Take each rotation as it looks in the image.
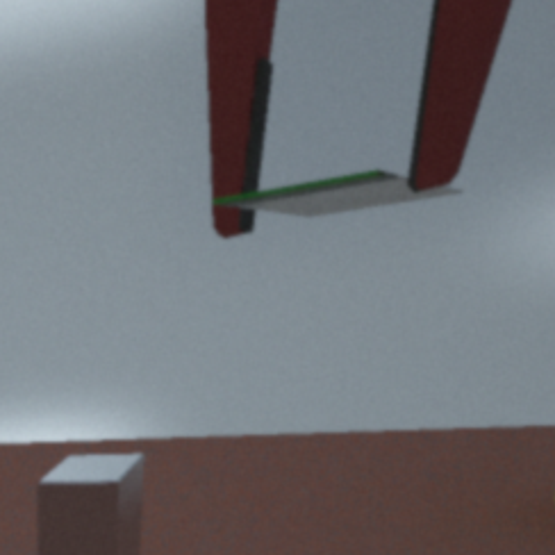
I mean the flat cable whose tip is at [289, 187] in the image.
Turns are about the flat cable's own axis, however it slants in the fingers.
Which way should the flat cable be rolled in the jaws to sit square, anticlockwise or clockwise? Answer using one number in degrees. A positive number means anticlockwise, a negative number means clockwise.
5
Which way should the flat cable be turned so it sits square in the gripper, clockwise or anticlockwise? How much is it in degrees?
anticlockwise, 5°
